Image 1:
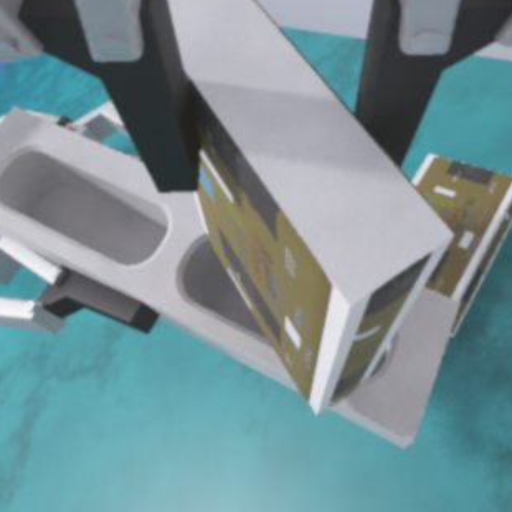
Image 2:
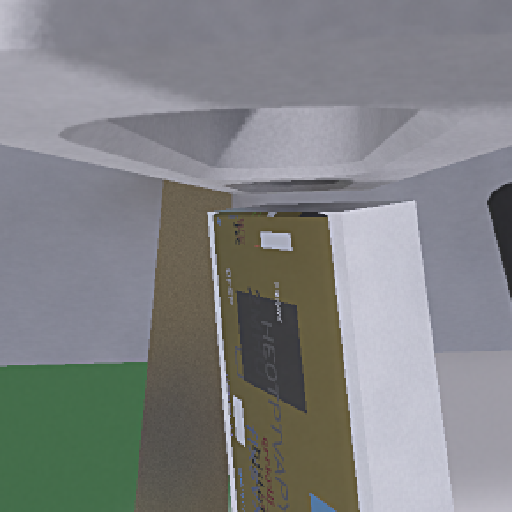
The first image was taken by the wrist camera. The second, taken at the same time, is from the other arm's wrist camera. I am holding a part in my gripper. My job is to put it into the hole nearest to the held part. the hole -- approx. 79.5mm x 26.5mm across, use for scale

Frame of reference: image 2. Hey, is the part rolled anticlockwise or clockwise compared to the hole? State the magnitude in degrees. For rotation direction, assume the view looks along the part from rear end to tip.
clockwise, 31 deg
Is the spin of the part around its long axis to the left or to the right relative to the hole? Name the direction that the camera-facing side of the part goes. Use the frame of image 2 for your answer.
right
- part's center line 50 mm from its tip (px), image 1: [279, 242]
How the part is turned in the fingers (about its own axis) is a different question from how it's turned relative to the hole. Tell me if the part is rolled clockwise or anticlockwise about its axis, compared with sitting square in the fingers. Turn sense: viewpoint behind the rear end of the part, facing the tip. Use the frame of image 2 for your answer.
anticlockwise
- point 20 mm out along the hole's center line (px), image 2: [296, 263]
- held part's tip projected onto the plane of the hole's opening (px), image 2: [293, 187]
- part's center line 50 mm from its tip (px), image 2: [313, 401]
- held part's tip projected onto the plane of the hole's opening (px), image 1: [282, 301]
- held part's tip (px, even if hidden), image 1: [281, 297]
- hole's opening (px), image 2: [293, 187]
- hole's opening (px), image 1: [282, 302]
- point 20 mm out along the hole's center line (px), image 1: [277, 285]
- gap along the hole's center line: 5.3 mm
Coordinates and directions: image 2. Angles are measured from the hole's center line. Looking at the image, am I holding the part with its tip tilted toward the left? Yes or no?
Yes
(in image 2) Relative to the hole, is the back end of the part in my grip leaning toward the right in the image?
Yes
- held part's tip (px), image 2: [294, 207]
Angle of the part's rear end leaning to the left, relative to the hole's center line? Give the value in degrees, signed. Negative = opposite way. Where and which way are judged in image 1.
-5
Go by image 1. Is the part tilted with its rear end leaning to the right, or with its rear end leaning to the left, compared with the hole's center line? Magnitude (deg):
right, 5 deg
